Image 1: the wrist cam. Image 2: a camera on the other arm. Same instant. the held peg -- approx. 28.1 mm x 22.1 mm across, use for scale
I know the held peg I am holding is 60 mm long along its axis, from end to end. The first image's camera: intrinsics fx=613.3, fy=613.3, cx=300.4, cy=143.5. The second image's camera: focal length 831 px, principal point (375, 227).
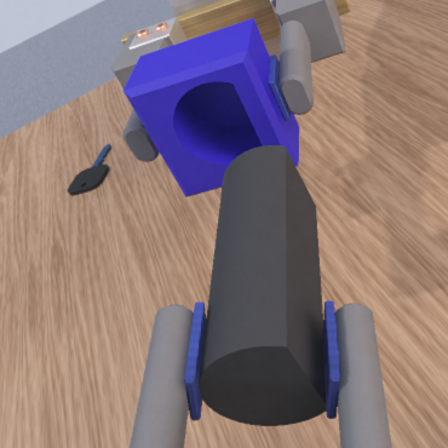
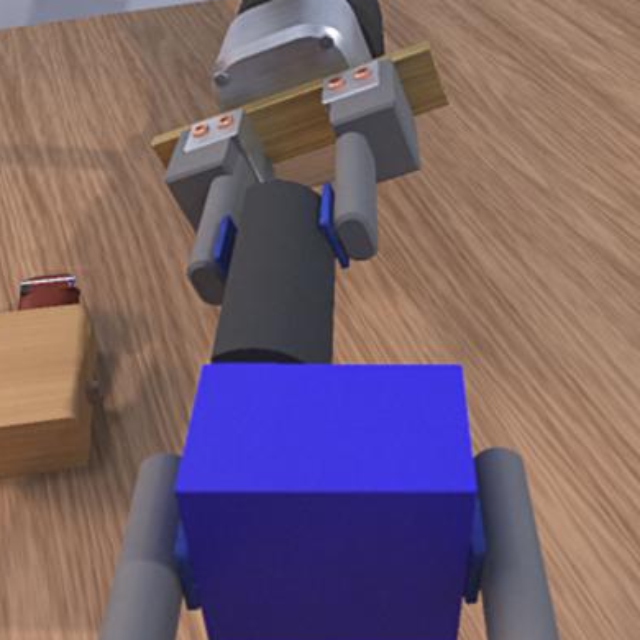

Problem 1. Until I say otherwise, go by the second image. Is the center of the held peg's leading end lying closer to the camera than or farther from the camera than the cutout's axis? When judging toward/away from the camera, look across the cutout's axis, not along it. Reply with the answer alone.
farther
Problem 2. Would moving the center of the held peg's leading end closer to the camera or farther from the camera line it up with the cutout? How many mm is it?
closer, 14 mm
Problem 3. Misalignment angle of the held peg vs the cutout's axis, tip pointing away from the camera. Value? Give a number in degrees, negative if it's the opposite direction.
-3
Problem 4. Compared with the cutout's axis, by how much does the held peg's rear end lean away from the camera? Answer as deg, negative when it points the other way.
3
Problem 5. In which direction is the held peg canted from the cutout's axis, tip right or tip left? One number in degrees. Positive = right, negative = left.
1
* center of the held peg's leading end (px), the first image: (274, 185)
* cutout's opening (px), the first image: (222, 125)
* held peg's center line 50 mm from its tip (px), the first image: (271, 343)
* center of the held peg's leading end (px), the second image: (257, 403)
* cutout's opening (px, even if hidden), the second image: (313, 436)
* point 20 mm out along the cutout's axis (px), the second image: (319, 349)
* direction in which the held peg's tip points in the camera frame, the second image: [0.02, 0.55, -0.83]
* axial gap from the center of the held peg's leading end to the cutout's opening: 18 mm
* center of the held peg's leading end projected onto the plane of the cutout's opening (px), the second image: (245, 484)
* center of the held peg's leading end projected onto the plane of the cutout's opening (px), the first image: (276, 147)
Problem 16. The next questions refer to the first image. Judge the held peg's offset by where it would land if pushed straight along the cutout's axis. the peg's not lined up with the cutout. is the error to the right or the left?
to the right
